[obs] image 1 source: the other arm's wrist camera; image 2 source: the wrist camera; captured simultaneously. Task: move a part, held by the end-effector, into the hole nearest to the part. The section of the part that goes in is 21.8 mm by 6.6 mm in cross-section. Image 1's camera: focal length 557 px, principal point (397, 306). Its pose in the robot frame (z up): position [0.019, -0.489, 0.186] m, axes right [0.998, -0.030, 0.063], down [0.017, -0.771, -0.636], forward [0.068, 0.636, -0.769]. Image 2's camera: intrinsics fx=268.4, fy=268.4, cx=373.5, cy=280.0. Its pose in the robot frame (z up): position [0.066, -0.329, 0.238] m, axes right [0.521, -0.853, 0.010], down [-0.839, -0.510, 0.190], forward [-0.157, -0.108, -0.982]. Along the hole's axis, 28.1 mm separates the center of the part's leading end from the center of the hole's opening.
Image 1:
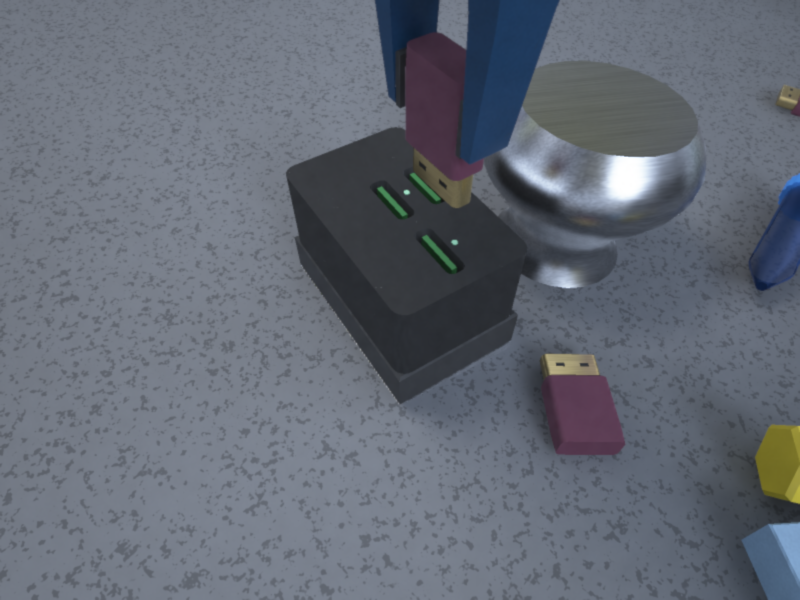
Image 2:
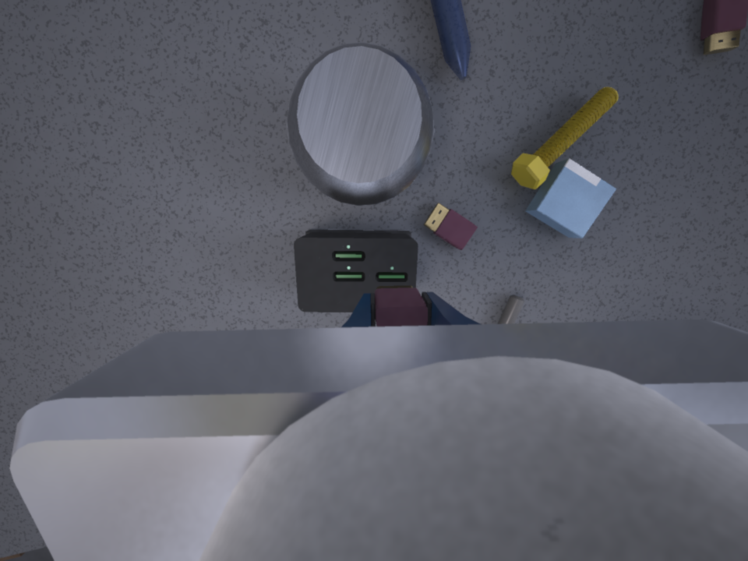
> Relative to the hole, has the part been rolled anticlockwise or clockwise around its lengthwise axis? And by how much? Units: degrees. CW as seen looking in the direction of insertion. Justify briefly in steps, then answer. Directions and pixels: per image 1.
Across its tip, its midline runs from (431, 189) to (449, 180)
Matched to the hole, that would run from (431, 189) to (450, 180)
So it's rolled about 2° anticlockwise
Answer: anticlockwise, 2°
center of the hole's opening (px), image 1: (439, 250)
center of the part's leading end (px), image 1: (440, 184)
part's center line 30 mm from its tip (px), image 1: (447, 90)
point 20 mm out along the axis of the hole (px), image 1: (442, 205)
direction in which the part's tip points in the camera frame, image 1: [0.01, 0.60, 0.80]
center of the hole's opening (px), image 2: (391, 277)
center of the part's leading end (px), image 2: (394, 290)
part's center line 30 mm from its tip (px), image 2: (399, 310)
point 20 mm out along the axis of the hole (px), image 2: (394, 285)
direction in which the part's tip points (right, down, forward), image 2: [-0.01, -0.27, 0.96]
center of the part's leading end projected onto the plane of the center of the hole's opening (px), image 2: (391, 278)
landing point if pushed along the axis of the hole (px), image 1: (436, 250)
